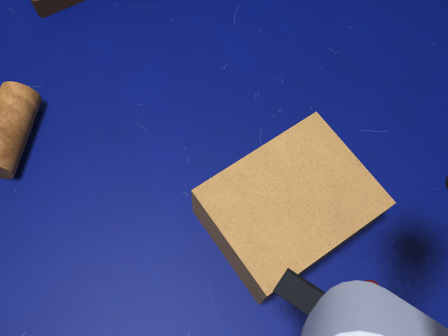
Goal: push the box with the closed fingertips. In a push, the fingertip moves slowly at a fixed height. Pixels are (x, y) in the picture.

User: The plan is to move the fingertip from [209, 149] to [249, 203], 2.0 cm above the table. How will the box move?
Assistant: It slides, and turns counterclockwise by about 25° (seen from above).

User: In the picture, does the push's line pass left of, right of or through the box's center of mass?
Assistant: Left of it

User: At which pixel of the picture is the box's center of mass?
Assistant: [287, 207]

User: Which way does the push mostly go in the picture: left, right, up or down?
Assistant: down
